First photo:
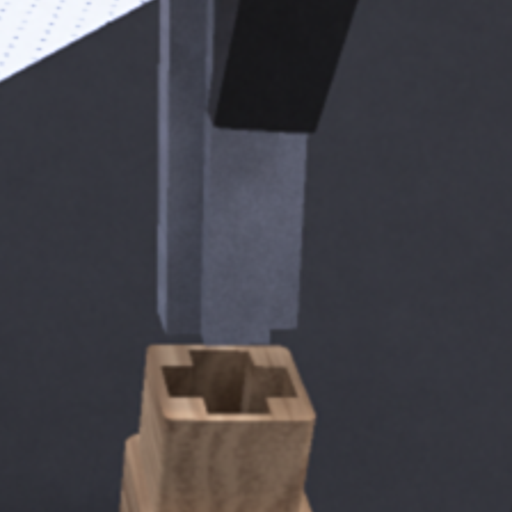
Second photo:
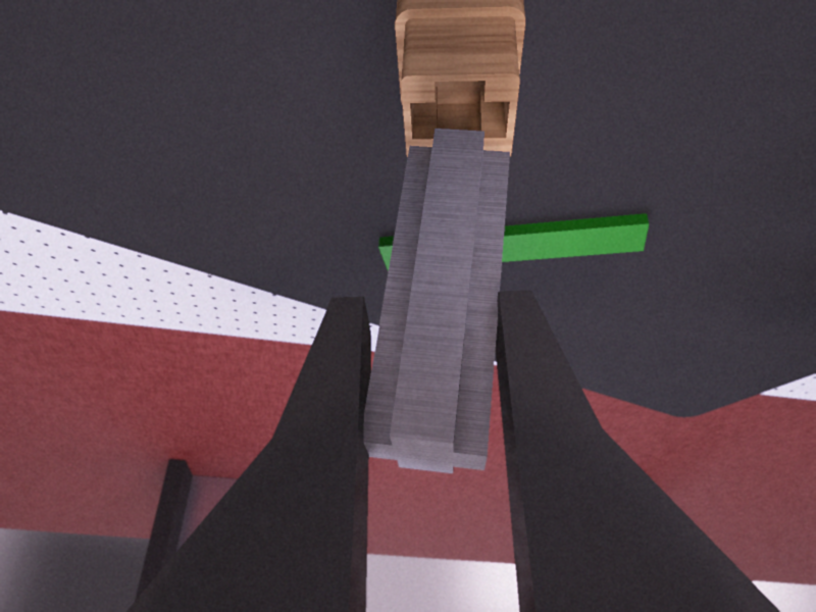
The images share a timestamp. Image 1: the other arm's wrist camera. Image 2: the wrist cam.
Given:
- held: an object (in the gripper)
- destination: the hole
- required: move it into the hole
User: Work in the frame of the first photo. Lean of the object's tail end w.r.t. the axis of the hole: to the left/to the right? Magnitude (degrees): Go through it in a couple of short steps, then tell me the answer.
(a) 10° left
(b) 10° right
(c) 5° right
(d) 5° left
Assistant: Tip at (226, 319)
20 mm back along its center line: (230, 185)
If it were straight, that would be at (242, 190)
The difference has a component of 12.6 px to the left
At about 7.25 px/mm, that's 12.6 / 7.25 = 1.7 mm
Its tail end leans asin(1.7 / 20) = 5° that way, so its tip points to the right
Final answer: d
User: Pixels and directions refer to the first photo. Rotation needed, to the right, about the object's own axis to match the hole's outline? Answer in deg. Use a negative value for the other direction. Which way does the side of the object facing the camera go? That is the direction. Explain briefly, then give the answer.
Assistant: Across its tip, its midline runs from (161, 322) to (290, 316)
Matched to the hole, that would run from (161, 322) to (290, 316)
So it's rolled about 0°
Final answer: 0
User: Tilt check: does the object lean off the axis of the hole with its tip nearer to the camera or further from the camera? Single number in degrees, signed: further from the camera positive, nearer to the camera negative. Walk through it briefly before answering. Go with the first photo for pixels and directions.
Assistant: Tip at (226, 319)
20 mm back along its center line: (230, 185)
If it were straight, that would be at (242, 190)
The difference has a component of 4.4 px further from the camera
At about 2.8 px/mm, that's 4.4 / 2.8 = 1.6 mm
Its tail end leans asin(1.6 / 20) = 5° that way, so its tip points nearer to the camera
Final answer: -5
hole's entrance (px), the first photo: (228, 381)
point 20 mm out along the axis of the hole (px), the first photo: (244, 258)
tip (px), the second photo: (459, 164)
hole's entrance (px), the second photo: (459, 121)
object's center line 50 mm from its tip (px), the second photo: (429, 412)
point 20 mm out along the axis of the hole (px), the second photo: (459, 197)
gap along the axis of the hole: 10.3 mm
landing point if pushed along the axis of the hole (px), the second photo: (459, 126)
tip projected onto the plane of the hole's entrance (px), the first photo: (218, 381)
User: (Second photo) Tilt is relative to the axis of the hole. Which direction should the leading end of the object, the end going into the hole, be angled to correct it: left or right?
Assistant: left
